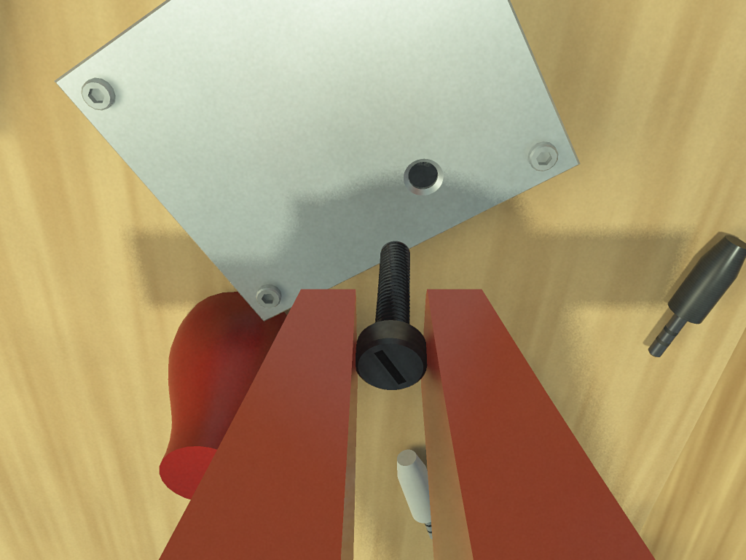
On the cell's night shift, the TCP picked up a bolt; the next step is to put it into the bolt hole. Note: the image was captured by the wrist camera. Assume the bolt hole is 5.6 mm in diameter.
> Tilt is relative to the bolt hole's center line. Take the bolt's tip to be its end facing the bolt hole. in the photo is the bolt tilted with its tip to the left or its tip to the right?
right
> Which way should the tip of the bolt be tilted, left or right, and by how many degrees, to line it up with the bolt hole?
Left, 3.4 degrees
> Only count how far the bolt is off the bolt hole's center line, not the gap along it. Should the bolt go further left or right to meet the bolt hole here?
right
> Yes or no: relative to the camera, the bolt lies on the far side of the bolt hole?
Yes
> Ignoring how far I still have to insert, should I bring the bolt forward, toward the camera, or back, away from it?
I should bring it forward.
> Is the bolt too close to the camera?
No.
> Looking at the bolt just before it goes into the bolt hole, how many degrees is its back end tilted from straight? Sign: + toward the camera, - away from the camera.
-2.5°
